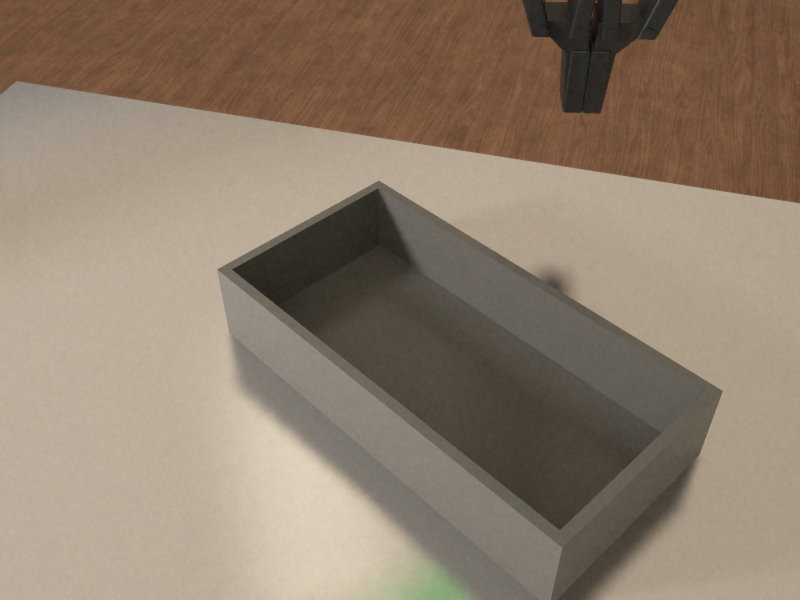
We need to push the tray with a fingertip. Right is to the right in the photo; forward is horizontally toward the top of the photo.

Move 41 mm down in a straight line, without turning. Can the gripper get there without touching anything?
Yes.
